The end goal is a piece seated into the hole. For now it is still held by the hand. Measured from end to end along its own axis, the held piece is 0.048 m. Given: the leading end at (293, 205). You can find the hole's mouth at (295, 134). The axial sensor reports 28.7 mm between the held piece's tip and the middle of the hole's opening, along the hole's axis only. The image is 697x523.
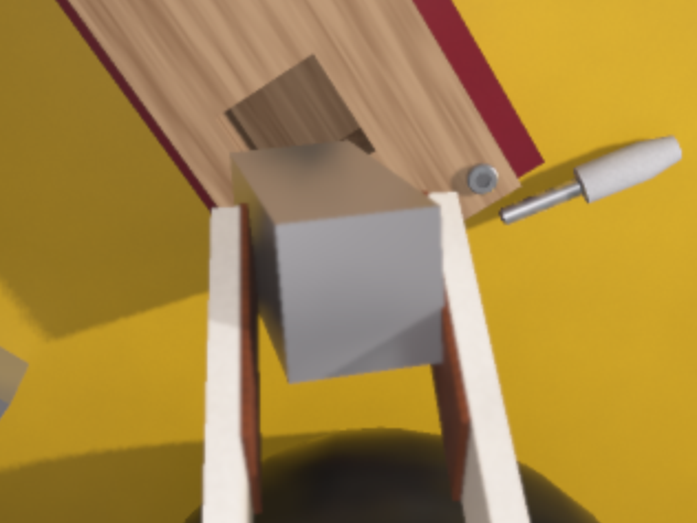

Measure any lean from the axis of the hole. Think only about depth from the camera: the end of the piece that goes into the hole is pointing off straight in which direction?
Away from the camera
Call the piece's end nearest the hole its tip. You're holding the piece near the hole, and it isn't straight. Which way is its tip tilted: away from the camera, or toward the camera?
away
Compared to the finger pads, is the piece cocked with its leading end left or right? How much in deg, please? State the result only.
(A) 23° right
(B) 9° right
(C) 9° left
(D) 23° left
C
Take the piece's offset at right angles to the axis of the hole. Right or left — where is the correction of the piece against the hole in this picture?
Right
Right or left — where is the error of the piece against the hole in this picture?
Left
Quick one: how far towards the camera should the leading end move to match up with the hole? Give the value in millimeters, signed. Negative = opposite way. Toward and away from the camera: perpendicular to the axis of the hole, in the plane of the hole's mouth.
4
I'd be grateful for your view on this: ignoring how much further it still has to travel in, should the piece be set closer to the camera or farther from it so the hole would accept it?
closer
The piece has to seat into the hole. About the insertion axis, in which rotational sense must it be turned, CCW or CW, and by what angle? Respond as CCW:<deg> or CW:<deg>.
CCW:29
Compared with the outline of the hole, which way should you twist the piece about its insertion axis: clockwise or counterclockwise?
Twist it counterclockwise.
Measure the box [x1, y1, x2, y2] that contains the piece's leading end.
[229, 140, 355, 269]
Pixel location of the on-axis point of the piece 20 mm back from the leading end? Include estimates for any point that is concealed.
(317, 236)
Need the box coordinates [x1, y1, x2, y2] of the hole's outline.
[214, 53, 376, 211]
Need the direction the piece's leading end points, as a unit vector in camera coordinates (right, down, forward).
[-0.17, -0.28, 0.95]
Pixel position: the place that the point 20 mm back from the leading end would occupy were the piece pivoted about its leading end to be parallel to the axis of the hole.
(296, 252)
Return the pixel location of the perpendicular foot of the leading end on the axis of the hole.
(299, 182)
